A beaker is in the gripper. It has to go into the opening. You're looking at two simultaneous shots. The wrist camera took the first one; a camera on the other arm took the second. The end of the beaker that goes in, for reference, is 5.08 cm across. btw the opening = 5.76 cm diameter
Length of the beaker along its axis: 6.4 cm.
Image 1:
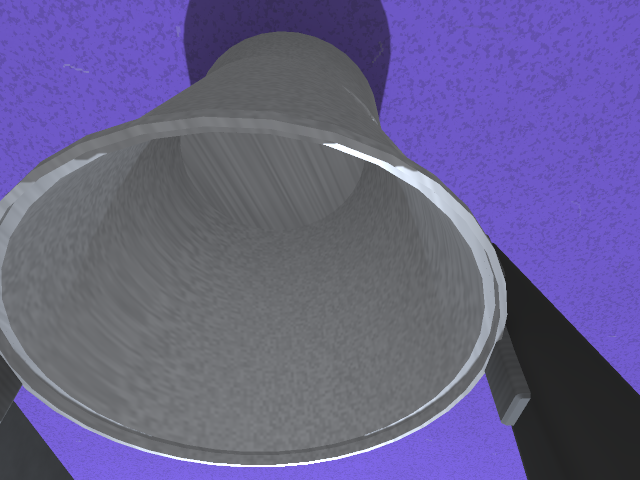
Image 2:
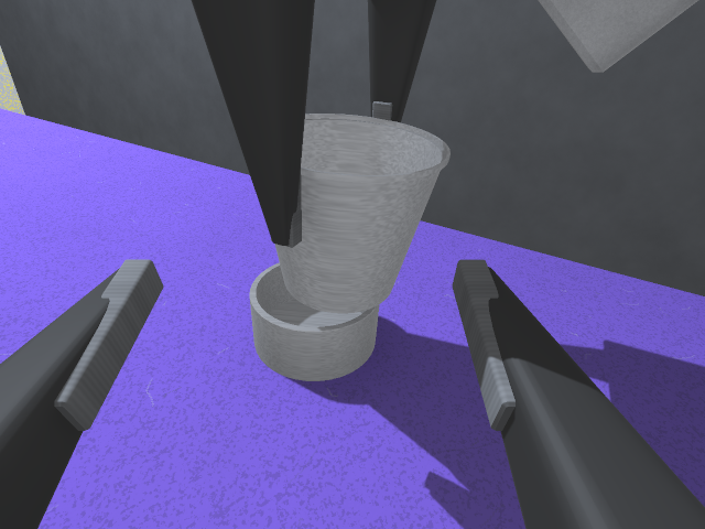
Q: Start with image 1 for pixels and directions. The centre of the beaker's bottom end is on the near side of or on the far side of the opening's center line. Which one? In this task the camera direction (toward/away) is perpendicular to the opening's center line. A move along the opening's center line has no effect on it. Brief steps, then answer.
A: Image 1: leading end at (274, 154), opening at (282, 172)
Image 2: leading end at (339, 277), opening at (316, 288)
Let g be the gap along the axis, d the offset away from image 1's camera, and s the offset to the right in image 1
s ≈ -2.9 mm
In image 1 it looks -4.4 mm out along the axis: 0.54 g + 0.84 d + 0.02 s = -4.4
In image 2 it looks 5.1 mm out along the axis: 0.82 g + 0.37 d - 0.44 s = 5.1
Solving: g = 9.9 mm, d = -11.5 mm
Final answer: Near side

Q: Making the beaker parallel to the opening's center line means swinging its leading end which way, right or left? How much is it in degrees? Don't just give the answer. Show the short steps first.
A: Leading end at (274, 154)
50 mm back along its center line: (260, 287)
If it were straight, that would be at (252, 294)
The difference has a component of 6.5 px right
At about 5.61 px/mm, that's 6.5 / 5.61 = 1.2 mm
Its back end leans asin(1.2 / 50) = 1° that way, so its leading end points left
Final answer: 1 degree right

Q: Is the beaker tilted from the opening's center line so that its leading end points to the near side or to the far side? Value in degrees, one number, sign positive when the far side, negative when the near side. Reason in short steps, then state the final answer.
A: Leading end at (274, 154)
50 mm back along its center line: (260, 287)
If it were straight, that would be at (252, 294)
The difference has a component of 8.5 px to the near side
At about 3.74 px/mm, that's 8.5 / 3.74 = 2.3 mm
Its back end leans asin(2.3 / 50) = 3° that way, so its leading end points to the far side
Final answer: 3
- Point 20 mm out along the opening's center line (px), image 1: (277, 212)
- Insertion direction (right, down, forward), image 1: [0.00, -0.66, 0.75]
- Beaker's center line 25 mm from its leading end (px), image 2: (342, 230)
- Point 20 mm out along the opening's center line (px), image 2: (316, 252)
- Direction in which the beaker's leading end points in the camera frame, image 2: [-0.08, 0.83, 0.56]
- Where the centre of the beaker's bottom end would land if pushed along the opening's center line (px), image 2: (338, 294)
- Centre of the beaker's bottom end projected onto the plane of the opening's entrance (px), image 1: (277, 136)
